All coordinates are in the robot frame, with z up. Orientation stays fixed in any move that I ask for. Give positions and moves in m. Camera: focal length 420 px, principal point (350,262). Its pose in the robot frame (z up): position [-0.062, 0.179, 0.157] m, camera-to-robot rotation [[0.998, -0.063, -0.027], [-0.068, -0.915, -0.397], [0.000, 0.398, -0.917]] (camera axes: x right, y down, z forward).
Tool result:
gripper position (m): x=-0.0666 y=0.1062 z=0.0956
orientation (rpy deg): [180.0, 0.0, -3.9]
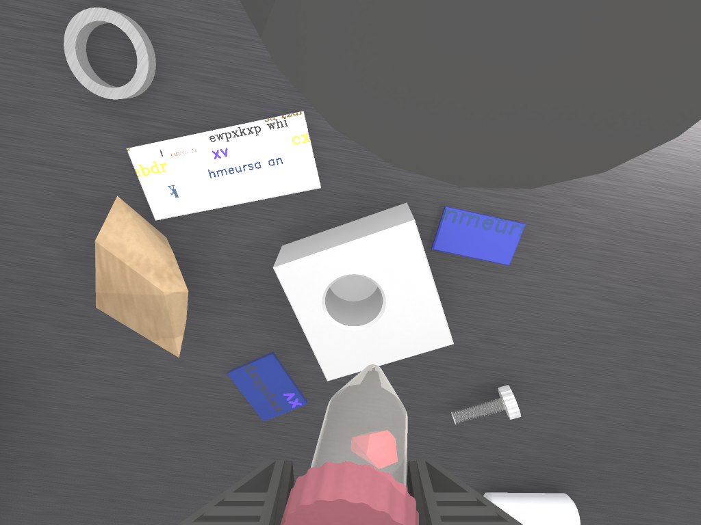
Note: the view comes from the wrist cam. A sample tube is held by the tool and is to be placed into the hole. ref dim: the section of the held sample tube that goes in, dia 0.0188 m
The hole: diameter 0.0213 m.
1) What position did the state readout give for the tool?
x=-0.0666 y=0.1062 z=0.0956

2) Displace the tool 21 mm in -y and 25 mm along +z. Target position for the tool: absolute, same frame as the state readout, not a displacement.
x=-0.0666 y=0.0852 z=0.1206

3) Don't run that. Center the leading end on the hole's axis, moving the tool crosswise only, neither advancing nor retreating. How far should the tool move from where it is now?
x=-0.0051 y=-0.0030 z=0.0000
